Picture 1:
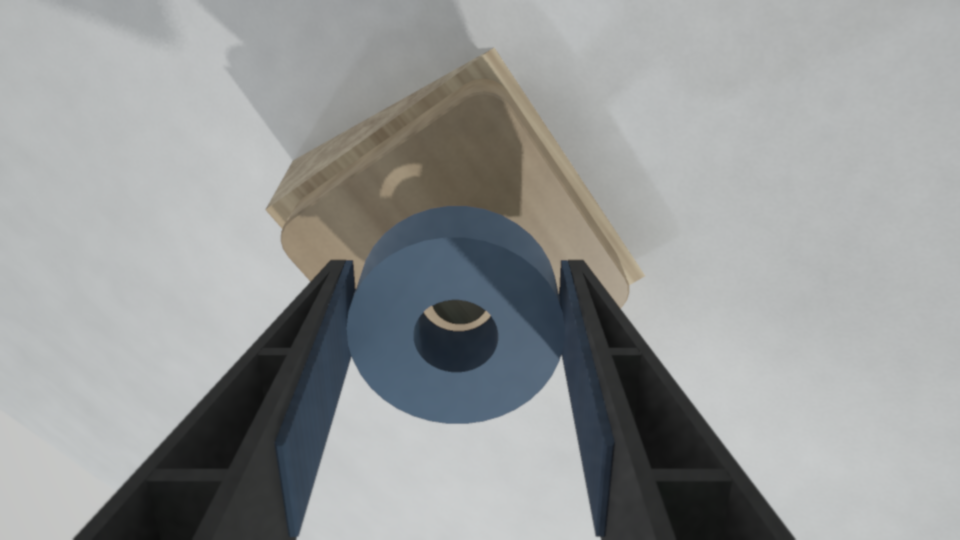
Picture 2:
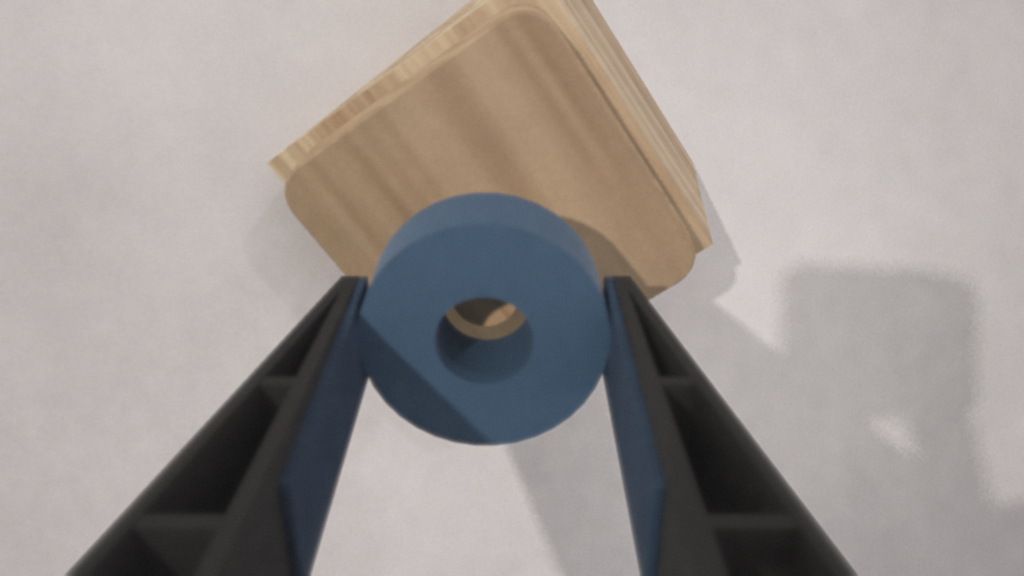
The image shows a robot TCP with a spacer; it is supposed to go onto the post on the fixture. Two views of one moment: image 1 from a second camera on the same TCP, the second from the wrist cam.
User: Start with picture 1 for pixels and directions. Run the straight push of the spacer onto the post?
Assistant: Yes. It's lined up and straight, so guide it straight on.
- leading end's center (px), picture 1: (458, 297)
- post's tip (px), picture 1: (459, 299)
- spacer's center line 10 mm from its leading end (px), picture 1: (456, 329)
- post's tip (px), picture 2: (484, 296)
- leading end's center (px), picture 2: (486, 300)
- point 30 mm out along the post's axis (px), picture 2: (476, 416)
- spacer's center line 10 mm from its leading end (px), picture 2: (484, 333)
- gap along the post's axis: 0 mm
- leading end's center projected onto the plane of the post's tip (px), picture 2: (486, 299)
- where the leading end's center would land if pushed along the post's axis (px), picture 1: (458, 297)
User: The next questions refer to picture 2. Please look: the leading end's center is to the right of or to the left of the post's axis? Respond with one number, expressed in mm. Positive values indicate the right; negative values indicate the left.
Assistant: 0
